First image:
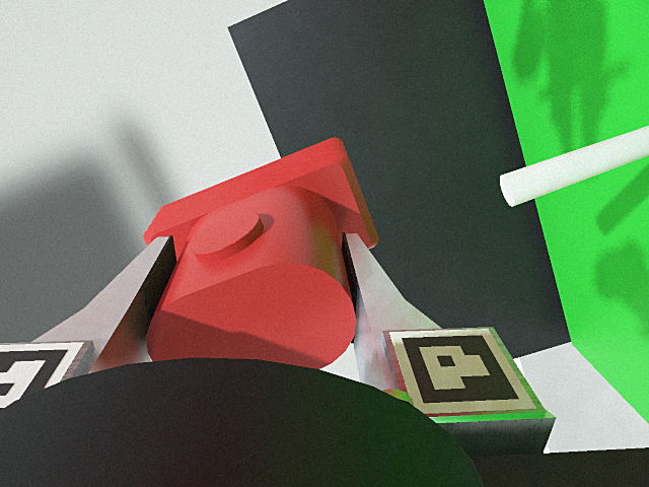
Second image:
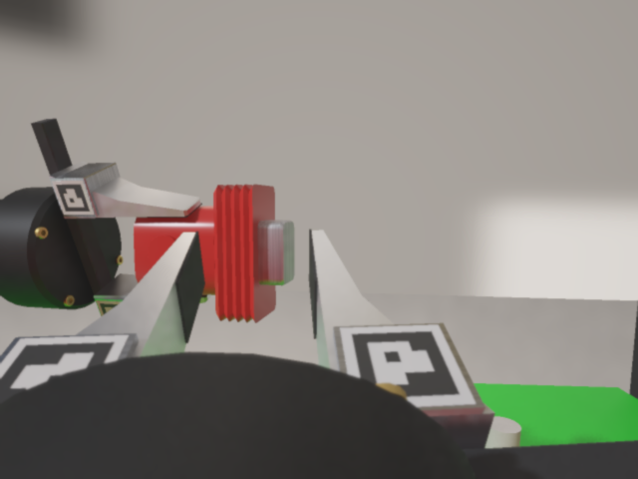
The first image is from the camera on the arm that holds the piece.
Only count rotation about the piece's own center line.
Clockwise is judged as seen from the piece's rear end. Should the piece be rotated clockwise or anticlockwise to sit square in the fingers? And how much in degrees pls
clockwise, 22 deg

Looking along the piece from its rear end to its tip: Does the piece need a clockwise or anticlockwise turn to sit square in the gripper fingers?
clockwise

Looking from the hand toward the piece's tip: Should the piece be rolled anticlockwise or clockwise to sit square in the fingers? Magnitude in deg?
clockwise, 22 deg
